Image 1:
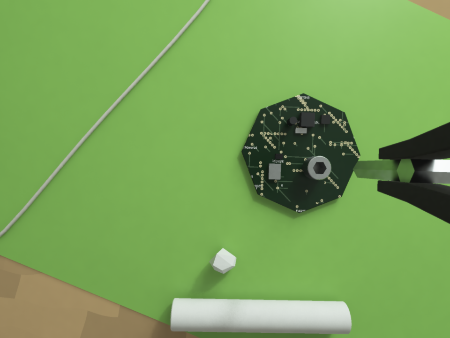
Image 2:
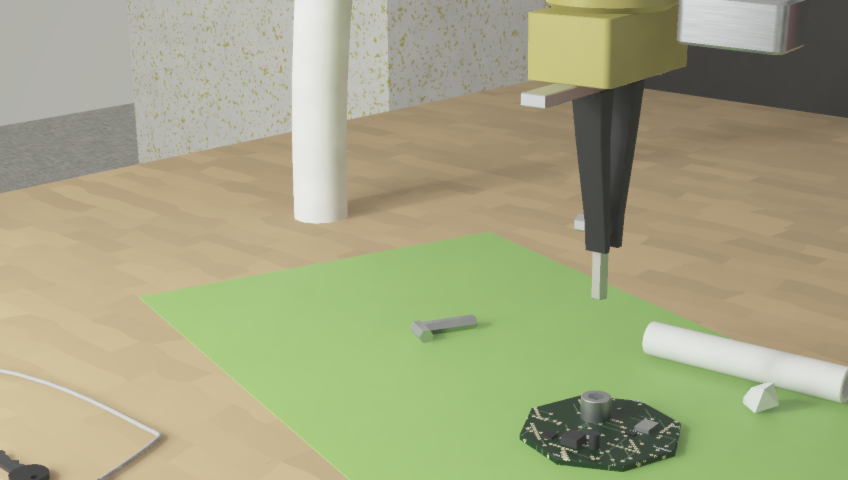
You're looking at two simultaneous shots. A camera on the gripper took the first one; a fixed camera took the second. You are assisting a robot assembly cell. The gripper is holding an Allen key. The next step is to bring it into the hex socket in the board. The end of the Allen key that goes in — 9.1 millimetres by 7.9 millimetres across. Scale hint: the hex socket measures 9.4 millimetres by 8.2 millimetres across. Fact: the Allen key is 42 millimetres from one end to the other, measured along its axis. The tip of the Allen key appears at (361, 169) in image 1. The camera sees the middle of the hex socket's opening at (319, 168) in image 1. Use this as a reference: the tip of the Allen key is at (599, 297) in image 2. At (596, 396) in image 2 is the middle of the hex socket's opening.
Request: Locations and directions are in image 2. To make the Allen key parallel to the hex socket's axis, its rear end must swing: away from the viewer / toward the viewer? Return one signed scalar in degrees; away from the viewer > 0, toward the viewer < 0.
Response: 0
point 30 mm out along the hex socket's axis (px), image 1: (339, 168)
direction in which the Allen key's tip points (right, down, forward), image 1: [-0.03, -0.01, 1.00]
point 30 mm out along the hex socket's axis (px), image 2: (597, 342)
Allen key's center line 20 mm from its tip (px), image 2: (600, 260)
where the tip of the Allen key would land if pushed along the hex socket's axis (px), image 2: (596, 396)
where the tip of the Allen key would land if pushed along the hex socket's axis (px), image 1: (319, 168)
